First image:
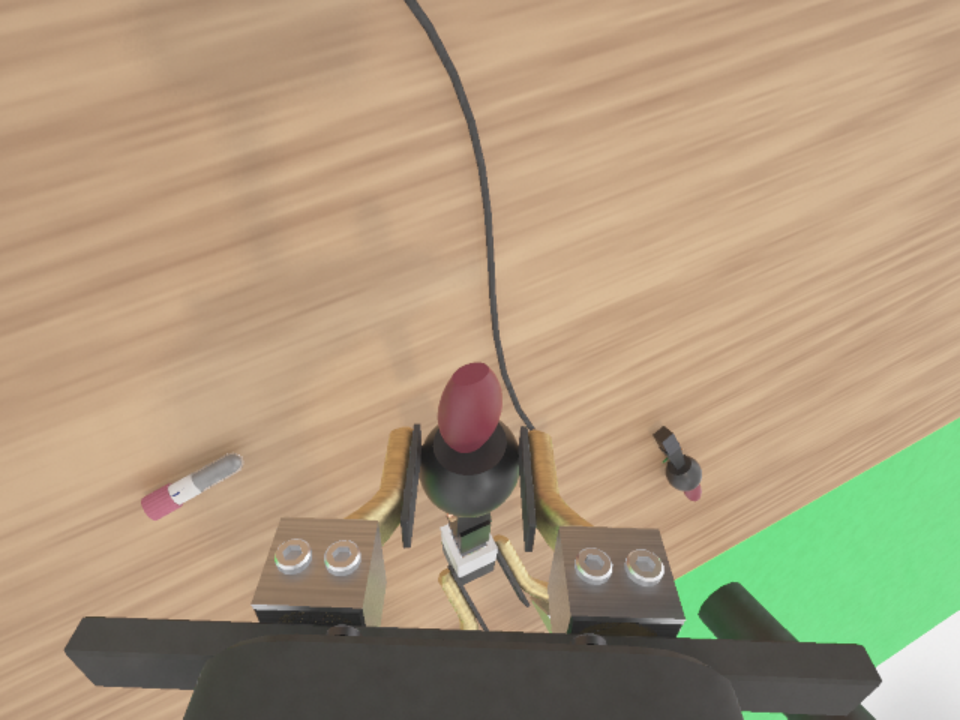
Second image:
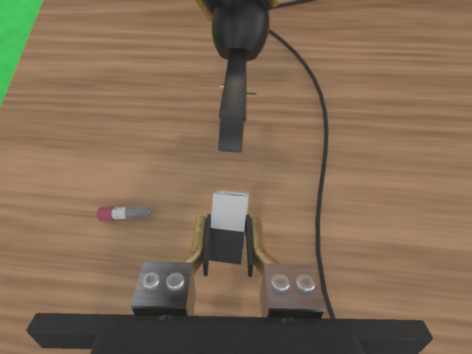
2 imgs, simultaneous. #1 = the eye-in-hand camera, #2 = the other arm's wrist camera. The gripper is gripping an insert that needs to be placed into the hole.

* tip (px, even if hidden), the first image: (468, 533)
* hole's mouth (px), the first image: (468, 537)
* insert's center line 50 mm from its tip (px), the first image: (469, 470)
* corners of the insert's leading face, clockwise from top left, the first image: (449, 527), (475, 515), (488, 540), (461, 553)
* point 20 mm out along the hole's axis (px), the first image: (469, 518)
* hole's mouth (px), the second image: (232, 193)
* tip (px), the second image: (230, 151)
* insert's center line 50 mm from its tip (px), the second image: (239, 34)
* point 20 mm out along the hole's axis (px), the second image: (235, 150)
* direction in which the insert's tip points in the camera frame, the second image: [-0.08, 0.99, 0.09]
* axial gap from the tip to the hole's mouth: 19.1 mm
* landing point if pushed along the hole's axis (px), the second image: (226, 194)
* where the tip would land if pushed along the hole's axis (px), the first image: (468, 551)
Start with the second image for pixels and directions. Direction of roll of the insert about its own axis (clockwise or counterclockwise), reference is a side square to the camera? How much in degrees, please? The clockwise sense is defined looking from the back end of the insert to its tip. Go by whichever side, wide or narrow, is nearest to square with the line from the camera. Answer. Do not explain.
clockwise, 6.9°
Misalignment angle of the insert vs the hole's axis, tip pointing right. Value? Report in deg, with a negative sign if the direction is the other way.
+0.4
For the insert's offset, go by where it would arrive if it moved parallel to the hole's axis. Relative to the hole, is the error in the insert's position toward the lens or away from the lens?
Toward the lens
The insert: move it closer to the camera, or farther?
Farther
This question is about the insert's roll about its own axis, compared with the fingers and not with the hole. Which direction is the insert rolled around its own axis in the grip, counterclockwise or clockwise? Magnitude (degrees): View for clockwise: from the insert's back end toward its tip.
counterclockwise, 26.8°
